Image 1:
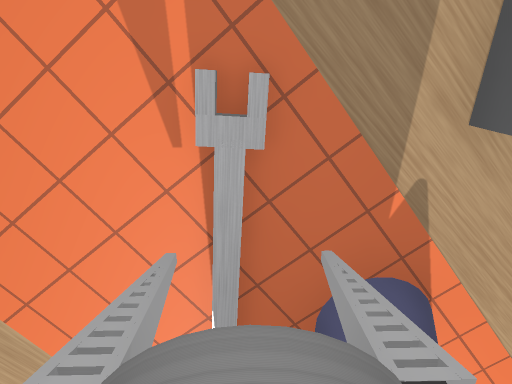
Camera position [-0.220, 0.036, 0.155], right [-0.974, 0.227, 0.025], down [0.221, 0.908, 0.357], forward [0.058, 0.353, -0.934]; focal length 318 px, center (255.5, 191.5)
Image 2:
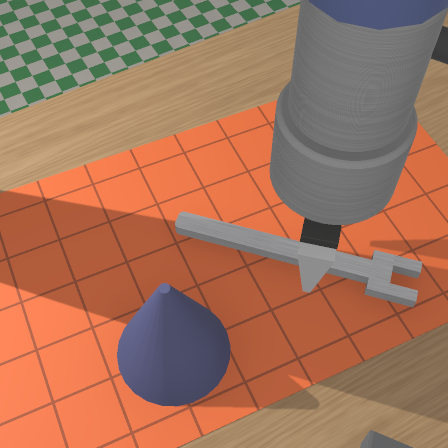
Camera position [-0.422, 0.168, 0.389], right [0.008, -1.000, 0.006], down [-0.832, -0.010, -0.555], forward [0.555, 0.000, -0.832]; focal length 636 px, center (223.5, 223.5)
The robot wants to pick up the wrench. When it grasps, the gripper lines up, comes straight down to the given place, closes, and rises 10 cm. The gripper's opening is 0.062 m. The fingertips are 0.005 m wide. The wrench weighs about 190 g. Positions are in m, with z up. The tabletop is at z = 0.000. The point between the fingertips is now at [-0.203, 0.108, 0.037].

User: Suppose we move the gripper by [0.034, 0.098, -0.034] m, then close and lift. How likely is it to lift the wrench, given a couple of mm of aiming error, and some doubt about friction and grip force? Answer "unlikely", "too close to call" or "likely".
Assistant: unlikely

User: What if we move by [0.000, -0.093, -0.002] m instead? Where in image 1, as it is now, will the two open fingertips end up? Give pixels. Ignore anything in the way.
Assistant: [88, 19] and [277, 19]

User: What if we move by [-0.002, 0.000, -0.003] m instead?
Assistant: [183, 251] and [325, 250]
